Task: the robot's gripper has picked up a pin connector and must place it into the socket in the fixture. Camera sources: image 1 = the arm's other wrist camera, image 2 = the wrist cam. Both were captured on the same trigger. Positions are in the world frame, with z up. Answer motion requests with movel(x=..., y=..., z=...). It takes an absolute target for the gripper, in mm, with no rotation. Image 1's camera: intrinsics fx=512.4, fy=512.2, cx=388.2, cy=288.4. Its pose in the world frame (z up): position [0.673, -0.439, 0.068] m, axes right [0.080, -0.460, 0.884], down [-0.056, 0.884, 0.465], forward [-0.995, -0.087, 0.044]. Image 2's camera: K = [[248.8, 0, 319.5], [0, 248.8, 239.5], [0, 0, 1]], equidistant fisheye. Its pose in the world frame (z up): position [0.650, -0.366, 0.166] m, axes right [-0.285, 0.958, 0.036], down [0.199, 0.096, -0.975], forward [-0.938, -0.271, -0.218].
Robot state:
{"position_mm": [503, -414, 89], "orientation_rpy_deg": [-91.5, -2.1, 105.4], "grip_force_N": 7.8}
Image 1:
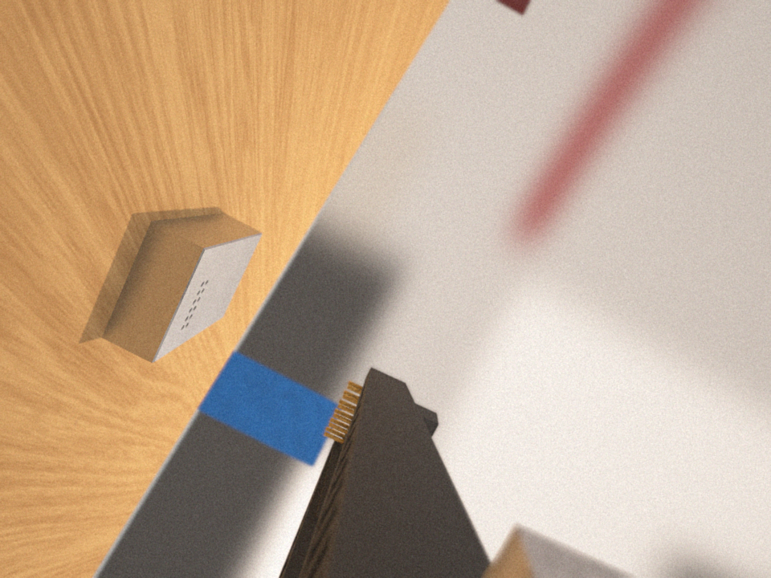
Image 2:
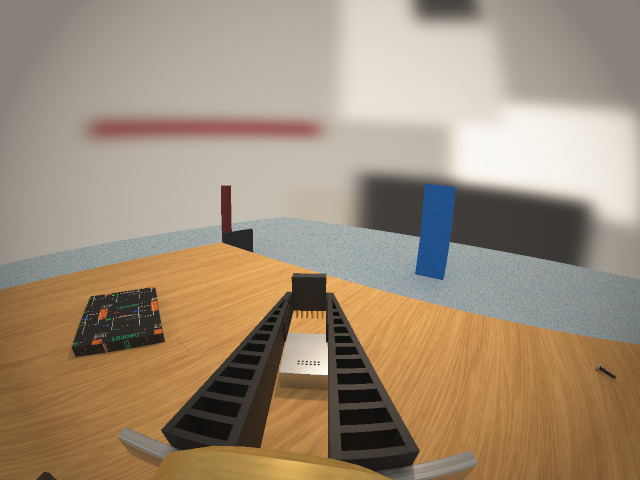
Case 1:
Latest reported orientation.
[-91.5, -2.1, 105.4]
